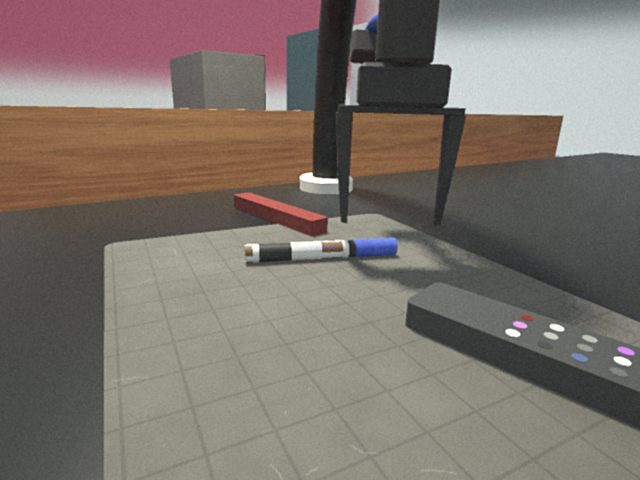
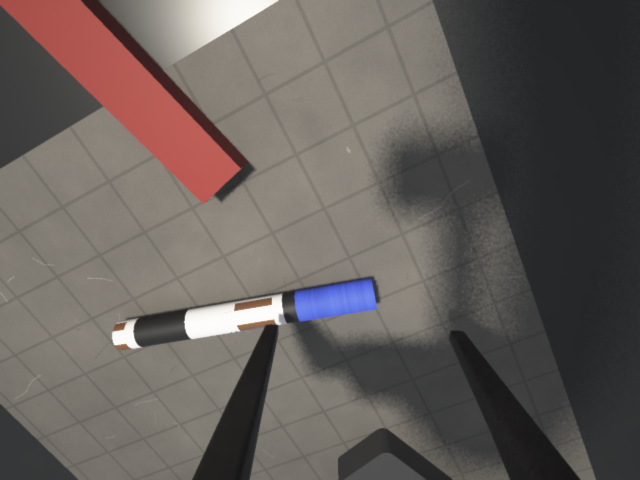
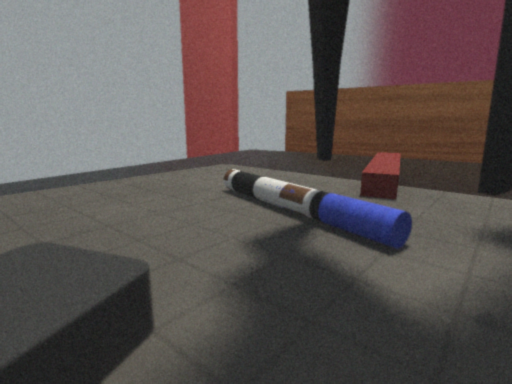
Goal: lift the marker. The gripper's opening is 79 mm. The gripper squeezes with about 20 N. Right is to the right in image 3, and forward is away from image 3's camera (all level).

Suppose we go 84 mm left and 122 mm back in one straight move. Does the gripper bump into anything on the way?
No.
